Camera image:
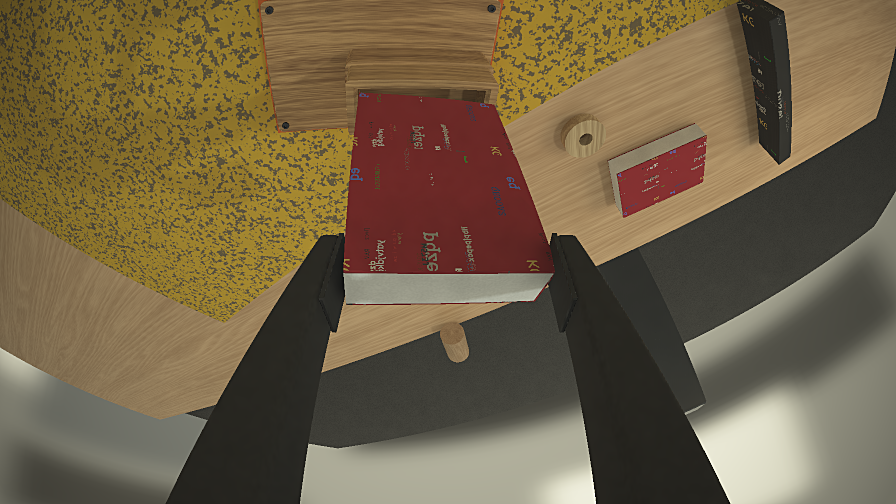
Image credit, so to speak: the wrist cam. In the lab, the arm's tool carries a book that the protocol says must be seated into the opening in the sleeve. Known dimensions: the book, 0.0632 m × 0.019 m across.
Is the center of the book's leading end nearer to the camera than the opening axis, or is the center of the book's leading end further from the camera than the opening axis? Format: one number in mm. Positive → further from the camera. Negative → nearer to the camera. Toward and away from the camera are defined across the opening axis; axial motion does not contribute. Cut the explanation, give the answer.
-3.0
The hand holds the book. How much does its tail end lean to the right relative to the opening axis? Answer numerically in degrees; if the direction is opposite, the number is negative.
-1
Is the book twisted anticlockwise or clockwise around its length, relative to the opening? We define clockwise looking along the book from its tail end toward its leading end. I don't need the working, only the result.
Clockwise
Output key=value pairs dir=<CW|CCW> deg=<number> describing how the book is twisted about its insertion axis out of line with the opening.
dir=CW deg=4
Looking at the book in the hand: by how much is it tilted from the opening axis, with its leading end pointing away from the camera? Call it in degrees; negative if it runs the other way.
-2
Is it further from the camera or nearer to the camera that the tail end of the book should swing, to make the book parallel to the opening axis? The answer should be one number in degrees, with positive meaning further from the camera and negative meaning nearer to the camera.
-2
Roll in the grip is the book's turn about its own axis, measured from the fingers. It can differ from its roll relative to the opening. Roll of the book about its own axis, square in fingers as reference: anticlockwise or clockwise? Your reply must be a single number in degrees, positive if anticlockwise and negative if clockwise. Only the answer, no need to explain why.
-11
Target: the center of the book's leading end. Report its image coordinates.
(425, 113)
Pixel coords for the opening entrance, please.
(422, 107)
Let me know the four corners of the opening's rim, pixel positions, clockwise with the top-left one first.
(357, 90), (486, 92), (480, 124), (358, 125)
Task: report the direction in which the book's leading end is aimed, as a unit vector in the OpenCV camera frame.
[-0.12, -0.80, 0.58]
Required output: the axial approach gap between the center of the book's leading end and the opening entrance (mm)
12.3
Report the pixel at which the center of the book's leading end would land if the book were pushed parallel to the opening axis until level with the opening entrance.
(423, 101)
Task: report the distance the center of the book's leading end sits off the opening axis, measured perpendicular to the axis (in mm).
3.2
